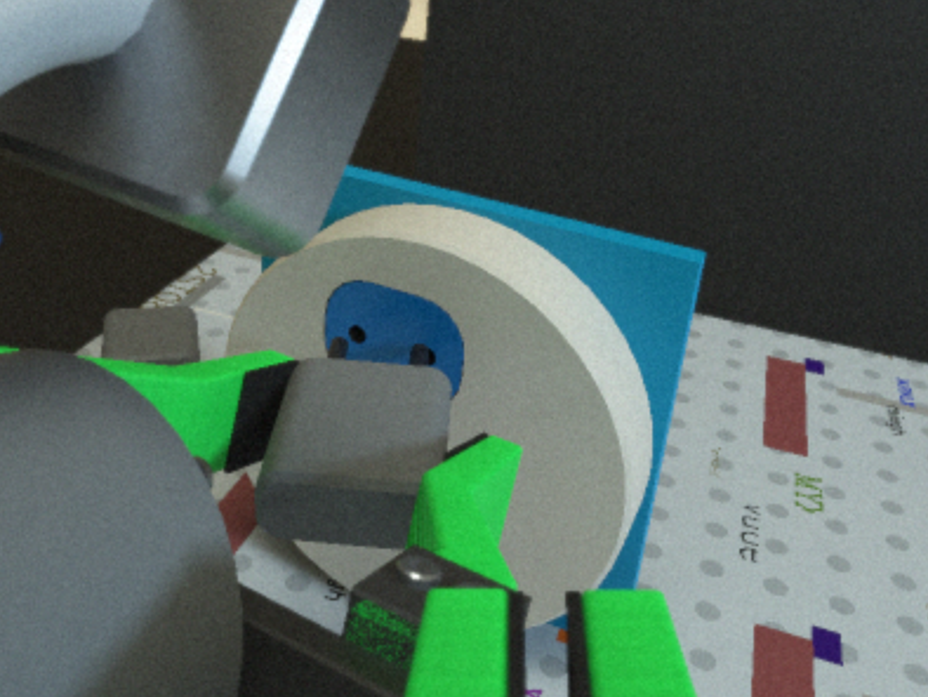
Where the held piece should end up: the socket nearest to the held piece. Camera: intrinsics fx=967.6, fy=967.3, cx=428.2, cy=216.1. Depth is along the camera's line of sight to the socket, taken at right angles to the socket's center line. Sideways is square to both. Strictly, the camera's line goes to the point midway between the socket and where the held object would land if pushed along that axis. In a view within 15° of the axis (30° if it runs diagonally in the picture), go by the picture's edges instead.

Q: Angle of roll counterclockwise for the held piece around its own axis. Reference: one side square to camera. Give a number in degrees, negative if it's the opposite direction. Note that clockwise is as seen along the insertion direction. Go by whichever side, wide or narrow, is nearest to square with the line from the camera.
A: +7

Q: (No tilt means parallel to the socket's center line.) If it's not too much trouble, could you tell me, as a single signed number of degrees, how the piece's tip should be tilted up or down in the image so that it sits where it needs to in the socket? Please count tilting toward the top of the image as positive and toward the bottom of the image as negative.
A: -20°

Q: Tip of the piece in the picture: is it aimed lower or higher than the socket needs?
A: higher

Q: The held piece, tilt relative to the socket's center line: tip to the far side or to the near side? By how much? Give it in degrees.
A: Far side, 10 degrees

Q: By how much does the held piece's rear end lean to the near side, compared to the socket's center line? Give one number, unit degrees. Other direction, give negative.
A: +10

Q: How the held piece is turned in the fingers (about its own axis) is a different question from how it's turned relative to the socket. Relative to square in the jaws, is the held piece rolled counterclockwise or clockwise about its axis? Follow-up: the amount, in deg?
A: Clockwise, 1 degree

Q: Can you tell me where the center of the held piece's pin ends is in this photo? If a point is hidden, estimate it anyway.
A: (380,346)

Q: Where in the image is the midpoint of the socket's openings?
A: (391,345)

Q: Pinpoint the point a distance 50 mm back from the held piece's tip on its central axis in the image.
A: (351,496)

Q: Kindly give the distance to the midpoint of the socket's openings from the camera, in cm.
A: 23.6 cm

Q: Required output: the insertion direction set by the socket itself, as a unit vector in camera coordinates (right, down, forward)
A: [0.43, -0.32, 0.85]

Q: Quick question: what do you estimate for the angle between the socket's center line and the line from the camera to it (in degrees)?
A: 39 degrees

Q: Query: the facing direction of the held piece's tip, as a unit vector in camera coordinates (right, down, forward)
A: [0.07, -0.45, 0.89]

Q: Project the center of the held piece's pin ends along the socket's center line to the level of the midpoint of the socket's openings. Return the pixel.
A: (390,337)

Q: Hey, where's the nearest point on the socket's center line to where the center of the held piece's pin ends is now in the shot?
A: (381,354)

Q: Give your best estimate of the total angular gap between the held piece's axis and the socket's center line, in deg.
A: 22 degrees
